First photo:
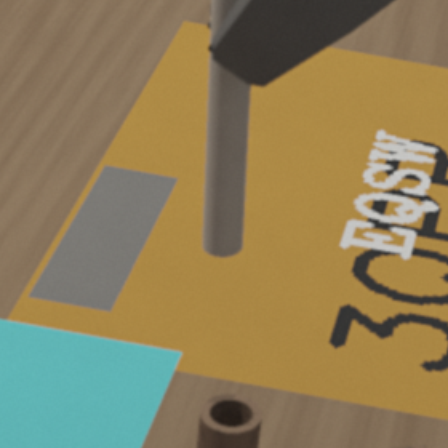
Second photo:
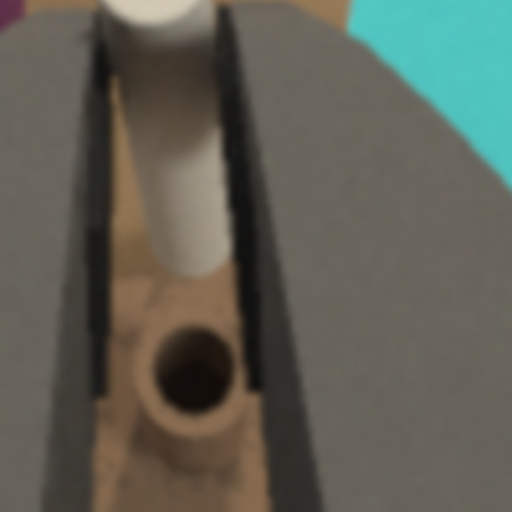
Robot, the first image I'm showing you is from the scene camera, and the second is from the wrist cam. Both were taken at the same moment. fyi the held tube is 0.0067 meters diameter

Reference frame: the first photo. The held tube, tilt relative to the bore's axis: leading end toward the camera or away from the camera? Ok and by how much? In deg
3° away
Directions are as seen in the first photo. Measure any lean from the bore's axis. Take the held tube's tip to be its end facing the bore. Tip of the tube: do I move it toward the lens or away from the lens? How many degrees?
Toward the lens, 3°
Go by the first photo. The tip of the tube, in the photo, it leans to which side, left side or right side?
right
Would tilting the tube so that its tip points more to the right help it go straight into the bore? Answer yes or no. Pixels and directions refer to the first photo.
no
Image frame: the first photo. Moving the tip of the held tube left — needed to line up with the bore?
No
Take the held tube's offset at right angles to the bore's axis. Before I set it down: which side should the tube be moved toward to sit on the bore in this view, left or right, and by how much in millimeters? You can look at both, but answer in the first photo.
Right, 4.5 millimeters
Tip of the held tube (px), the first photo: (222, 245)
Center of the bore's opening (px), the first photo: (231, 413)
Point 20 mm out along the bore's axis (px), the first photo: (241, 319)
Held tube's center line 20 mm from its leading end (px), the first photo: (227, 144)
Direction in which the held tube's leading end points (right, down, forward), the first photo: [-0.11, 0.88, 0.47]
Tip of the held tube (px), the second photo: (191, 231)
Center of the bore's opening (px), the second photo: (194, 369)
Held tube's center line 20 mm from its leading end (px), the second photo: (179, 155)
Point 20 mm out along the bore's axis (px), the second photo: (194, 329)
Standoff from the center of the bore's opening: 34.7 mm
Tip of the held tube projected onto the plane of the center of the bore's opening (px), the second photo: (191, 315)
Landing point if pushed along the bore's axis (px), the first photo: (205, 412)
